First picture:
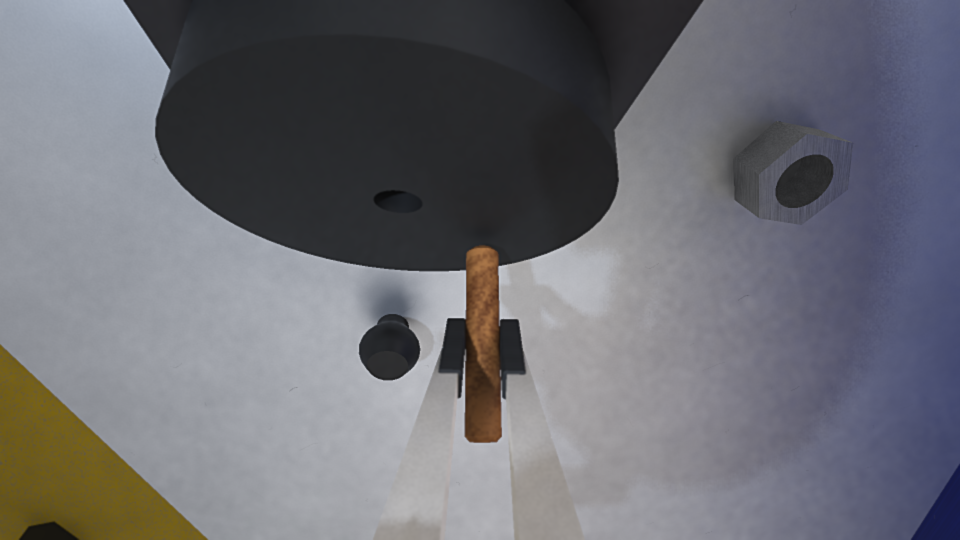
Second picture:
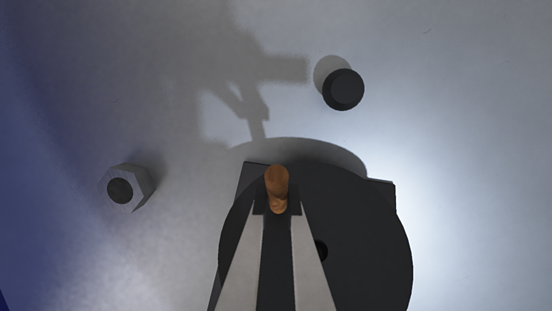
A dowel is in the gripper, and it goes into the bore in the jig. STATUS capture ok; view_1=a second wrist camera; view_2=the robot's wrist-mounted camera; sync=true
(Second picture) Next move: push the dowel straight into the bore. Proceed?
Not yet. Swing the dowel's rear end 3° up in the image, pivoting on its tip. Move the dowel 25 mm right and 29 mm down in the image. Then guide it straight in.
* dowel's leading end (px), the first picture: (482, 250)
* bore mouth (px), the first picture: (398, 202)
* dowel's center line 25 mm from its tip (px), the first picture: (482, 318)
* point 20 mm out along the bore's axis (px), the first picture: (392, 264)
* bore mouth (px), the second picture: (316, 250)
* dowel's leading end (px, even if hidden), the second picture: (278, 205)
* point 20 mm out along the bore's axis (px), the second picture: (321, 246)
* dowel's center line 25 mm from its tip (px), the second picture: (277, 196)
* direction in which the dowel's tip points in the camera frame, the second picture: [0.02, 0.40, 0.92]
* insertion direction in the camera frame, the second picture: [0.00, 0.45, 0.89]
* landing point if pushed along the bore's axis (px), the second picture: (278, 207)
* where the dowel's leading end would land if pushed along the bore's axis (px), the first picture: (482, 240)
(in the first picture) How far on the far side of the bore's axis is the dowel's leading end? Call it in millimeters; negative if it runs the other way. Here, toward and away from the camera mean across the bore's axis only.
25
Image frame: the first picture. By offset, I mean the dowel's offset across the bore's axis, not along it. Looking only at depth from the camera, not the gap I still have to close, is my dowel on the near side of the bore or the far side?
It's on the far side.
